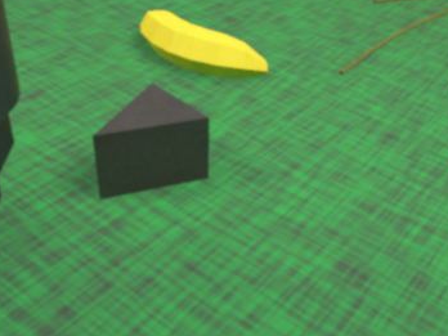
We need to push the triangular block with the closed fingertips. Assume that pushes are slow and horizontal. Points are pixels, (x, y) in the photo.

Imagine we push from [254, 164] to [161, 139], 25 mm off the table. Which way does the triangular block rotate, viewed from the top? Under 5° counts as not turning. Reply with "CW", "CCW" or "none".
CCW
